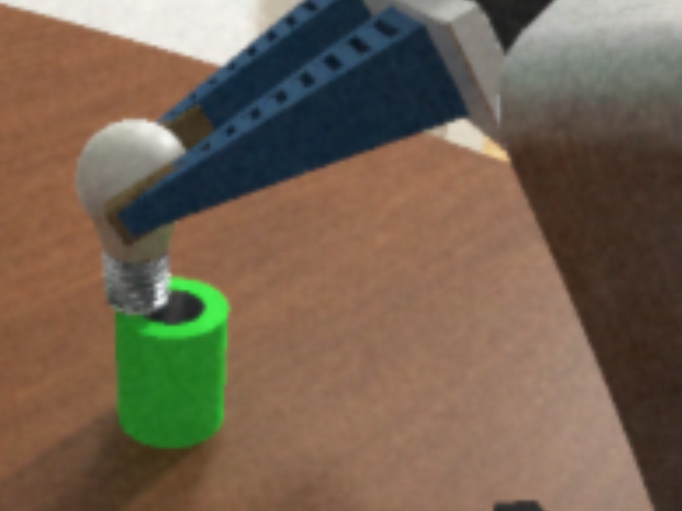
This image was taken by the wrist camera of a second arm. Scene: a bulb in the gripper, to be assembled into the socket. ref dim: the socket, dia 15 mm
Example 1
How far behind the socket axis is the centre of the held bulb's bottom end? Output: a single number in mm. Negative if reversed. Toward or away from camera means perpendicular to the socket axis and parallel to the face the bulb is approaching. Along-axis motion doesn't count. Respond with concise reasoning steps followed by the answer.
Lower end at (137, 297), socket at (171, 306)
Gap along the axis ≈ 2.5 mm
Pushed straight in, it lands at (137, 307)
Its miss has a component of 0.6 px toward the viewer
Scale that way ≈ 2.42 px/mm
Offset = 0.6 / 2.42 = 0.2 mm
=> -0.2

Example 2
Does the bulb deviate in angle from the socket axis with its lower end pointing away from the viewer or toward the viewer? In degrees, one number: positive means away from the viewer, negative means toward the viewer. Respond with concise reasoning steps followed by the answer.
Lower end at (137, 297)
30 mm back along its center line: (133, 173)
If it were straight, that would be at (136, 167)
The difference has a component of 5.5 px toward the viewer
At about 1.98 px/mm, that's 5.5 / 1.98 = 2.8 mm
Its upper end leans asin(2.8 / 30) = 5° that way, so its lower end points away from the viewer
=> 5

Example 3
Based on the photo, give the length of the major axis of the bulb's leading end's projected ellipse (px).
62

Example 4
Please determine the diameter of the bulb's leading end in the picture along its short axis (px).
37

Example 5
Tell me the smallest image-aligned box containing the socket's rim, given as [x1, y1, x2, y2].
[137, 289, 205, 325]

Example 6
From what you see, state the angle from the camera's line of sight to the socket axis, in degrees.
59

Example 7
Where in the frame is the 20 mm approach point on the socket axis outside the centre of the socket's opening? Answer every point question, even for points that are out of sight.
(172, 223)

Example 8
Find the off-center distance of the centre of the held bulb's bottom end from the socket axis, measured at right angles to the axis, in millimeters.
7.4
